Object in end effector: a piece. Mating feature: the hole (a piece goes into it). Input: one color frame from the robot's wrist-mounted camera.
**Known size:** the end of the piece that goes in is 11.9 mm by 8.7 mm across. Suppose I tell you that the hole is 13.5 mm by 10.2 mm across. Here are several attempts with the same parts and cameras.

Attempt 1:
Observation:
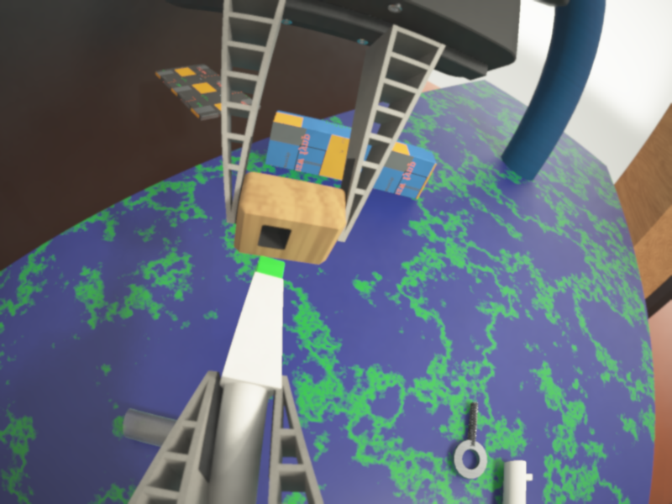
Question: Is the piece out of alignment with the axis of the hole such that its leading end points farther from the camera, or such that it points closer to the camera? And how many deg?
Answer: 4.0° farther

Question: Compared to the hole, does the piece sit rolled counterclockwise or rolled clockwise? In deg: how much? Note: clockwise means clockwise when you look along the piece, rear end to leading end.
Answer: 3.5° clockwise

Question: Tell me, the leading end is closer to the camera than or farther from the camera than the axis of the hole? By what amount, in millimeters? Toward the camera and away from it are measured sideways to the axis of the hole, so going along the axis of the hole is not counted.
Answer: 6 mm farther

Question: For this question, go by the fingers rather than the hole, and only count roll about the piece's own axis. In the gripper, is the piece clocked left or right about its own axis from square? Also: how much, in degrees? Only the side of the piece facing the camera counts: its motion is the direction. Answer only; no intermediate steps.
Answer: 16.1° right
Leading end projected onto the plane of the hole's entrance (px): [271, 247]

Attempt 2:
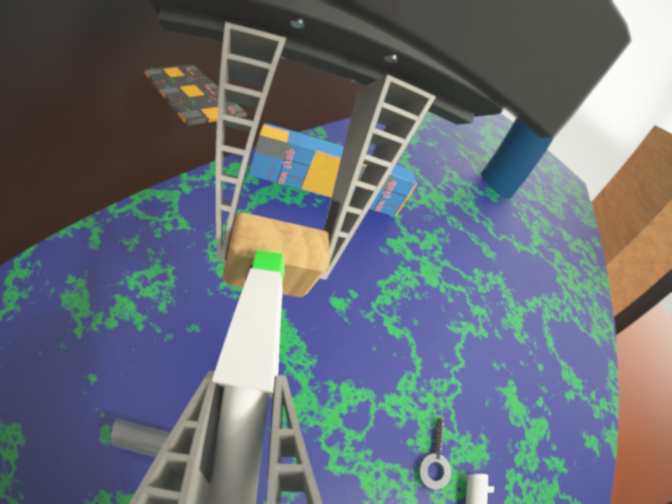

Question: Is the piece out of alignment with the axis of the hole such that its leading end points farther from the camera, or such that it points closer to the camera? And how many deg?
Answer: 3.6° closer

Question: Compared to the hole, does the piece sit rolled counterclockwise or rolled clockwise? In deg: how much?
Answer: 17.4° counterclockwise

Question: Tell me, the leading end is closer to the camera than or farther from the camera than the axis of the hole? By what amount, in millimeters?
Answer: 14 mm closer

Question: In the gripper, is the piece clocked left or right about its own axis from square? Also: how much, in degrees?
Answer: 0.2° left
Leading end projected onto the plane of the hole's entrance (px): [271, 256]

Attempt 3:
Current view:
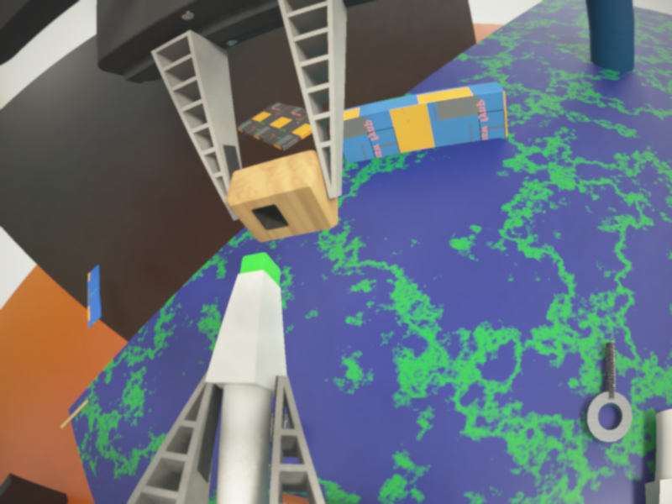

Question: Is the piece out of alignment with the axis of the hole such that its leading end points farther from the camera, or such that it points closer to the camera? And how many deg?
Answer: 0.1° closer

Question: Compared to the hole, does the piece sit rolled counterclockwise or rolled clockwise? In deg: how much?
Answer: 0.0°

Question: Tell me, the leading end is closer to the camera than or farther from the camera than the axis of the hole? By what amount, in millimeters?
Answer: 0 mm

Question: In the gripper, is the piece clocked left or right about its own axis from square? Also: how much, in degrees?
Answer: 22.5° left
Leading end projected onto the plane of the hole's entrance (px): [268, 217]
